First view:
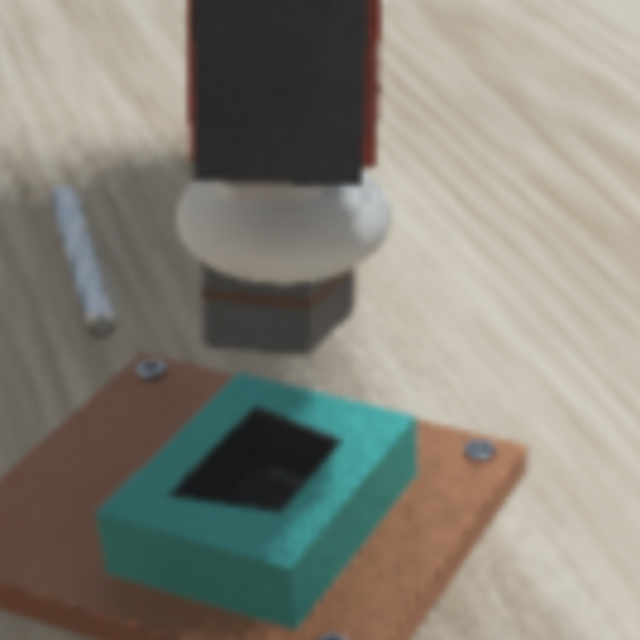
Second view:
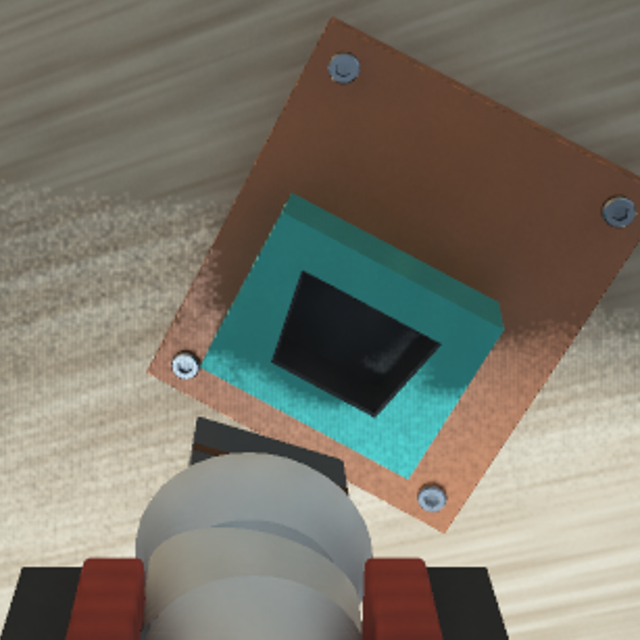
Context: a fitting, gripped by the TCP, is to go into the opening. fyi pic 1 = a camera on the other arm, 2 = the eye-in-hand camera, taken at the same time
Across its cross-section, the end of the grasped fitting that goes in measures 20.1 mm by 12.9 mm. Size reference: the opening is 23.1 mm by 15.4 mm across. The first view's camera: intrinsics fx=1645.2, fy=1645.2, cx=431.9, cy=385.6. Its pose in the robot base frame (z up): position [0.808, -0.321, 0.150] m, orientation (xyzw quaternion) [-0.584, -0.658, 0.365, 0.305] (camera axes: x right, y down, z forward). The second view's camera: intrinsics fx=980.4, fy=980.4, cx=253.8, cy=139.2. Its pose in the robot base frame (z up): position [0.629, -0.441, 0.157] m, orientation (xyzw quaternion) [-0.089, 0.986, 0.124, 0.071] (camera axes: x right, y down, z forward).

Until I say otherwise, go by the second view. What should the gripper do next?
Swing the fitting's back end 10° left and 2° to the near side, pivoting on its tip. Roll it 7° clockwise, as seen from its back end. Move the fitting 8.8 mm right and 7.5 mm to the near side. Then push it straight in.
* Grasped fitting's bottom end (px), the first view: (284, 328)
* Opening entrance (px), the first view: (262, 461)
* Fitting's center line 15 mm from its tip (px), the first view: (285, 213)
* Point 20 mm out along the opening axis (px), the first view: (249, 340)
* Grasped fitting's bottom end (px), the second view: (254, 475)
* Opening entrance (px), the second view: (347, 349)
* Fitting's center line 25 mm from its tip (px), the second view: (254, 622)
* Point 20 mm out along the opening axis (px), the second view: (336, 413)
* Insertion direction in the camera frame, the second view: [0.16, -0.23, 0.96]
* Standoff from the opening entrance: 27.7 mm
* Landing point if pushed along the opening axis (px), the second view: (282, 377)
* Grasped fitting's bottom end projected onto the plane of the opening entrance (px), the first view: (300, 504)
